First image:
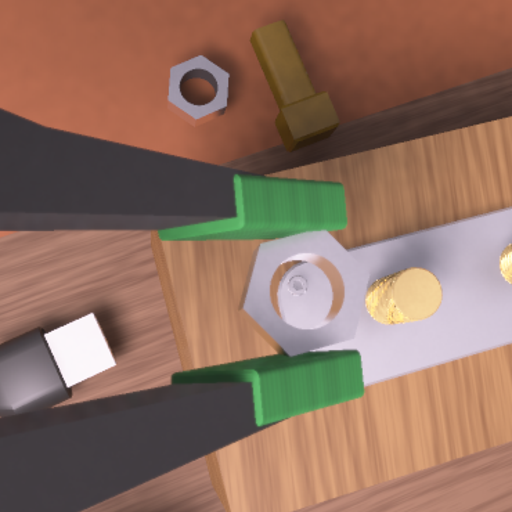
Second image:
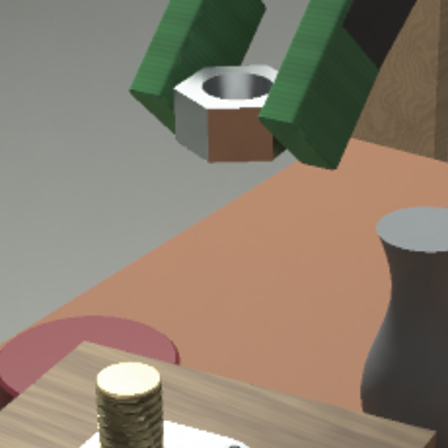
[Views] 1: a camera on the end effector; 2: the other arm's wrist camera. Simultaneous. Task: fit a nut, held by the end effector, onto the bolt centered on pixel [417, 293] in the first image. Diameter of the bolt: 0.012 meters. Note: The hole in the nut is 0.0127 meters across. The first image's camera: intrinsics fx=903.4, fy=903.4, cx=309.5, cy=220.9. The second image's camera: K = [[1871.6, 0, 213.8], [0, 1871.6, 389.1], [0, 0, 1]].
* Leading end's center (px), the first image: (297, 295)
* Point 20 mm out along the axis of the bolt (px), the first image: (447, 285)
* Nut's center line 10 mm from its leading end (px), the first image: (307, 291)
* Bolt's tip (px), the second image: (128, 378)
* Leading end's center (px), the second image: (238, 140)
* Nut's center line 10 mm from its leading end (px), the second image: (237, 87)
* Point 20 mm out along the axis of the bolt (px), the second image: (123, 276)
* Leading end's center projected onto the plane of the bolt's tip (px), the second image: (240, 306)
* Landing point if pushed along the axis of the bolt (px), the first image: (272, 307)
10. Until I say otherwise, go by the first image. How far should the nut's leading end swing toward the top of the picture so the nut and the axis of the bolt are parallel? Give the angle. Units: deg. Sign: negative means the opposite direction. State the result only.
0
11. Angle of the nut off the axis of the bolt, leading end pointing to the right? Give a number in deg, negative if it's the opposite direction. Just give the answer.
0
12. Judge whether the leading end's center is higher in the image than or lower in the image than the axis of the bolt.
Lower
